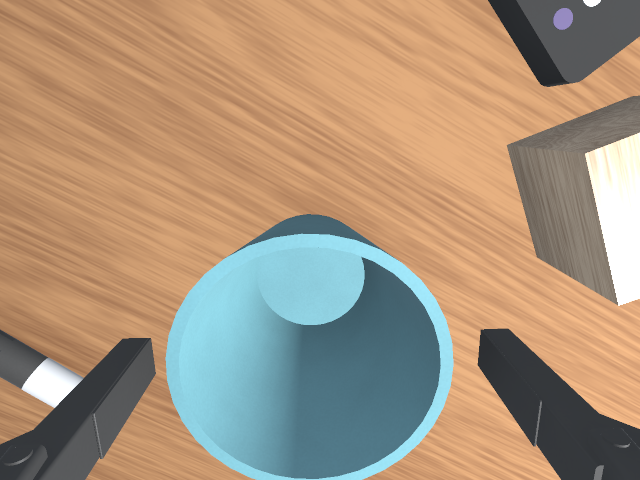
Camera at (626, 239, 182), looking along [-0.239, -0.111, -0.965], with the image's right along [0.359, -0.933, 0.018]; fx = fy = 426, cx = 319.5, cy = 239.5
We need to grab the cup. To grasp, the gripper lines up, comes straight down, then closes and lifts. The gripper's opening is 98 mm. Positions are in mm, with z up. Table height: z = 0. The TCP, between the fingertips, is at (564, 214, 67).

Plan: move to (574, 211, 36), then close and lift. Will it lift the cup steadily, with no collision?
Yes
